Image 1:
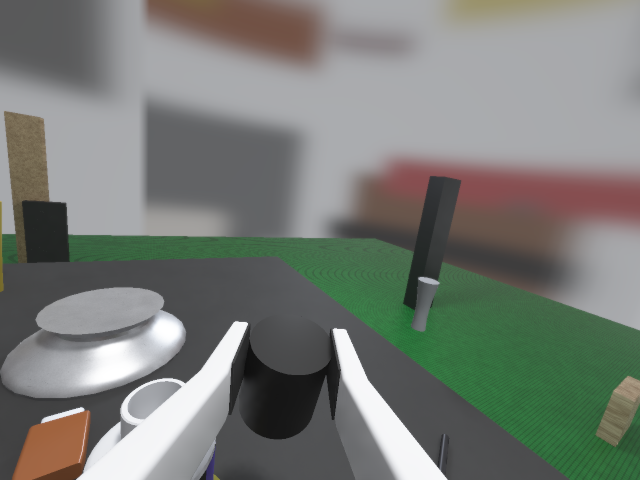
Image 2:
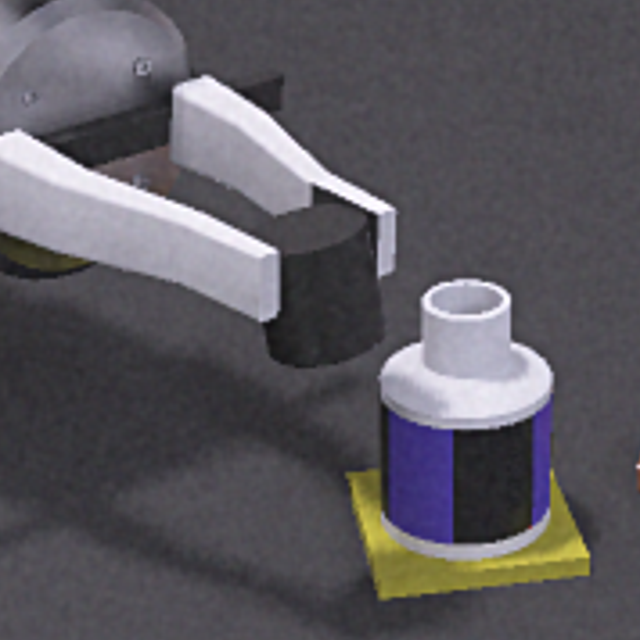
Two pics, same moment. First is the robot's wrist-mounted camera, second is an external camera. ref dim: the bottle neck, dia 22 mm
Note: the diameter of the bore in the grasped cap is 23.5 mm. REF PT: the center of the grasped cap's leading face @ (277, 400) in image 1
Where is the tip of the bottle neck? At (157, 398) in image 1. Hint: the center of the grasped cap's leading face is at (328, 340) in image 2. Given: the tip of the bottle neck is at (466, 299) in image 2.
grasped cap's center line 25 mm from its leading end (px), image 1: (290, 348)
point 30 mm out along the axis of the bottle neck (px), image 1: (158, 325)
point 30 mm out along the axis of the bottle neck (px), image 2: (467, 188)
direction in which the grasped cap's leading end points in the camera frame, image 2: [0.15, 0.95, 0.26]
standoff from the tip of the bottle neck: 4 mm
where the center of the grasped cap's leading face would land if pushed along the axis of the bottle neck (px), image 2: (328, 356)
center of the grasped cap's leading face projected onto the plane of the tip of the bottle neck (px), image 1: (276, 409)
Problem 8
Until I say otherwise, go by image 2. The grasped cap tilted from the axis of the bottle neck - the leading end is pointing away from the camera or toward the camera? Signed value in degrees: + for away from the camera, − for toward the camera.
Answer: -2
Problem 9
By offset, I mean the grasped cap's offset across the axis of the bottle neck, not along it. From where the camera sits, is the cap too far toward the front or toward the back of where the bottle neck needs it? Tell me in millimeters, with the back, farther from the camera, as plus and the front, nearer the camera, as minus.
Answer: -29 mm
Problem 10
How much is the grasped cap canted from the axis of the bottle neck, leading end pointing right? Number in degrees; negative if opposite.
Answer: 10
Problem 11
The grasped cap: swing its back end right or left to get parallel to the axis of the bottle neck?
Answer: right
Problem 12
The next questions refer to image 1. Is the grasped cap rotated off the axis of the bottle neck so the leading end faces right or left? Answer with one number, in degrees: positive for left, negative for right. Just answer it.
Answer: 3
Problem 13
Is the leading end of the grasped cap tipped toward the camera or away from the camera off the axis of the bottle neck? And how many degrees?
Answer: away, 10°
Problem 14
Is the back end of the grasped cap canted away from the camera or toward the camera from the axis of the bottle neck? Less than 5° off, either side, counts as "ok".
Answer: toward
